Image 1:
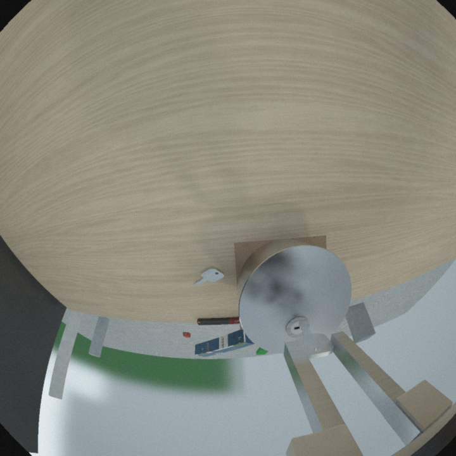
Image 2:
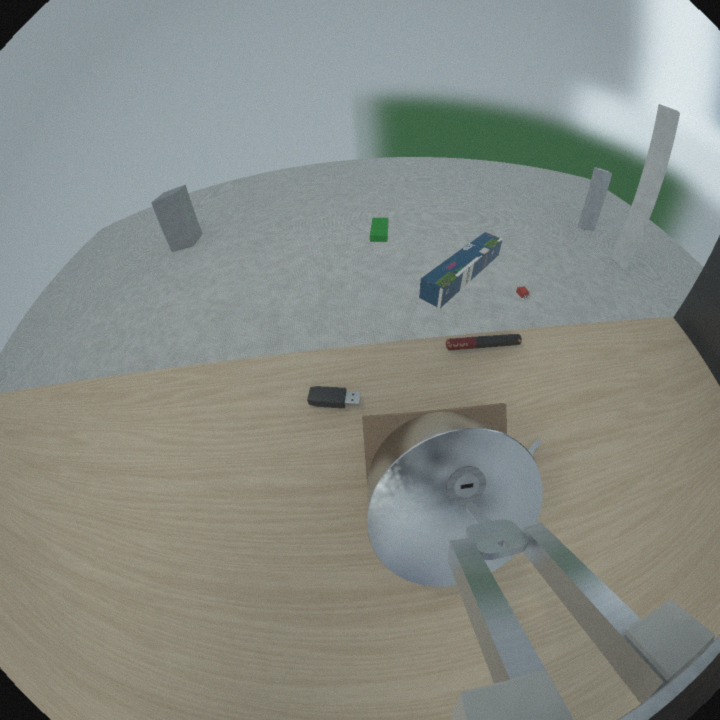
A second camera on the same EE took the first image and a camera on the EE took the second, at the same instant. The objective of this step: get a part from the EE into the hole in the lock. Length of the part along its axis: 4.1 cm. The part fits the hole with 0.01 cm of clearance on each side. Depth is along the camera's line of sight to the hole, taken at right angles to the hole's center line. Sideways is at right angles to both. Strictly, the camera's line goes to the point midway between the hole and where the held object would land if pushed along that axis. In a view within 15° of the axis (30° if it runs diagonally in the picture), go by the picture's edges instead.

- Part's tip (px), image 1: (300, 322)
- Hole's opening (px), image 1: (298, 327)
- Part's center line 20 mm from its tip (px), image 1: (308, 336)
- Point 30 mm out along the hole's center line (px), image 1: (311, 350)
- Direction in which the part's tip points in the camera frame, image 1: [0.04, -0.01, 1.00]
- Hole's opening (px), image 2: (466, 486)
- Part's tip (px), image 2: (470, 504)
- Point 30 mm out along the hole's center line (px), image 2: (489, 515)
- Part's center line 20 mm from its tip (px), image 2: (486, 525)
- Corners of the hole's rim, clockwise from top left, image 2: (460, 484), (473, 482), (473, 487), (460, 489)
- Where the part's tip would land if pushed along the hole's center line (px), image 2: (467, 500)
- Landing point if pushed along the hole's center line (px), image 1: (298, 319)

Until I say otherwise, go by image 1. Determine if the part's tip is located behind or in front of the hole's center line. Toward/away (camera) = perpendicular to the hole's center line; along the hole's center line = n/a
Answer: In front

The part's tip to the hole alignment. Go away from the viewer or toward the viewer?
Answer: Away

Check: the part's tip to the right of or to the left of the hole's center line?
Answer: Right

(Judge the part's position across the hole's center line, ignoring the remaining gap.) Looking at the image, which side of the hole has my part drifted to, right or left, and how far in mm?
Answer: Right, 3 mm

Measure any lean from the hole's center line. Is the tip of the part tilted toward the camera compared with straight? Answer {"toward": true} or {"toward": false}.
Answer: {"toward": false}

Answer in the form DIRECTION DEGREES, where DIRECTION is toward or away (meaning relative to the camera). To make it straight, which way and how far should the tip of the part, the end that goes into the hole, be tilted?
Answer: toward 2
